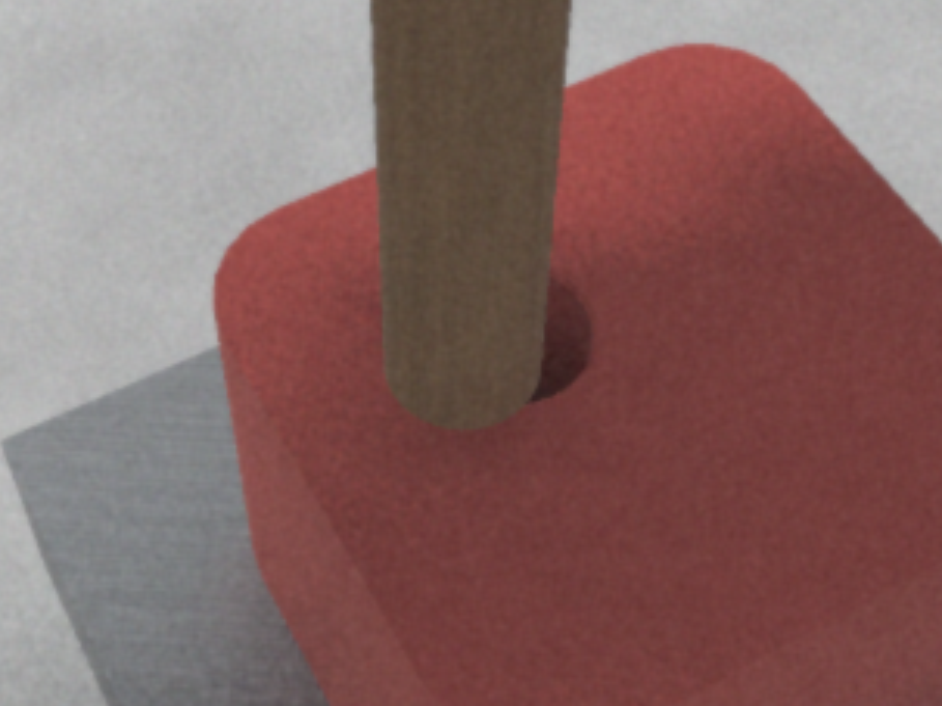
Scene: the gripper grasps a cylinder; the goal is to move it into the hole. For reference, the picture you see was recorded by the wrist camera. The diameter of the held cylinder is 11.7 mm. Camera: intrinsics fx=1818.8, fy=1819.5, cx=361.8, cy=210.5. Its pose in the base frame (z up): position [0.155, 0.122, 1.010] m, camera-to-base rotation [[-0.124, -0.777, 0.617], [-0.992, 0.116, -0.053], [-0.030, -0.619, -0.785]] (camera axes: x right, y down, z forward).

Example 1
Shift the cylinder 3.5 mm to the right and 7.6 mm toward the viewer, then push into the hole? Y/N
No. That move goes the wrong way. Move the cylinder 3.5 mm to the right and 7.6 mm away from the viewer. Then push it straight in.
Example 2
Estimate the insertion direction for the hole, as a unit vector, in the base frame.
[0.00, 0.00, -1.00]
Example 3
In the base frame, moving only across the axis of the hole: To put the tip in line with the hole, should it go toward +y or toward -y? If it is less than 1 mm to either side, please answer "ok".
-y
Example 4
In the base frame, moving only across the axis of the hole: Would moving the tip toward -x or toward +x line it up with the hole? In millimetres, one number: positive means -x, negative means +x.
-6.8
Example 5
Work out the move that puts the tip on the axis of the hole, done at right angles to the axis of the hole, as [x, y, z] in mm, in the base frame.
[6.8, -5.0, 0.0]
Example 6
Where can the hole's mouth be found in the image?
[509, 330]
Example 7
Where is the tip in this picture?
[462, 362]
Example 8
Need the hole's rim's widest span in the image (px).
167 px
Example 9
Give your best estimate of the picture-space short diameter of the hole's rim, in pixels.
137 px
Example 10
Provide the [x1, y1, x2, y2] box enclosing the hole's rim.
[426, 264, 592, 401]
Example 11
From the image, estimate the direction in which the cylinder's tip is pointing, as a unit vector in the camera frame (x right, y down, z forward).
[0.03, 0.62, 0.79]
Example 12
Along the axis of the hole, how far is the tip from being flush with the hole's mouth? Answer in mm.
6.7 mm
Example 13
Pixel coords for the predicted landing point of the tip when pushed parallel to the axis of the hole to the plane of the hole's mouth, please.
[461, 410]
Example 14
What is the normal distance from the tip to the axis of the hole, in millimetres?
8.4 mm
